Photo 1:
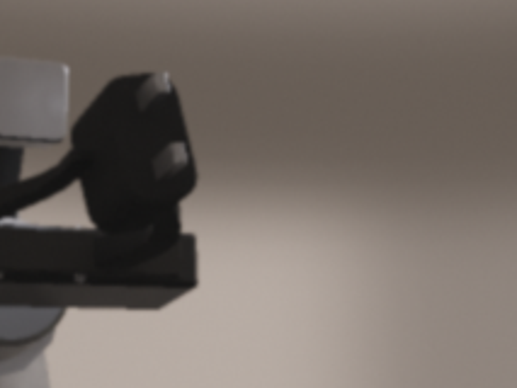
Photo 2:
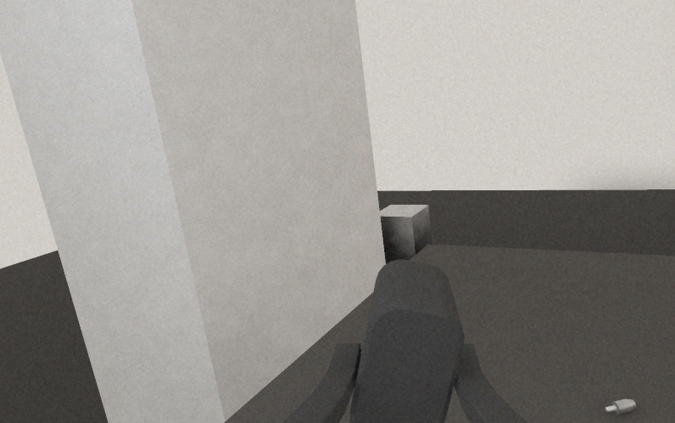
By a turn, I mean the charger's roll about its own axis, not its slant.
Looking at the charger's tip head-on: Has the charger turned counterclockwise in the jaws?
yes

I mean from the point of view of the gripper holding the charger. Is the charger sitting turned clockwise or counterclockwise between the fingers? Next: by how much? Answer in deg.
clockwise, 12 deg

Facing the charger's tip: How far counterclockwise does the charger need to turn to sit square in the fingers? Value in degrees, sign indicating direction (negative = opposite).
-12

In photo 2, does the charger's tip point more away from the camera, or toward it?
away

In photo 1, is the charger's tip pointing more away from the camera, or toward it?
toward
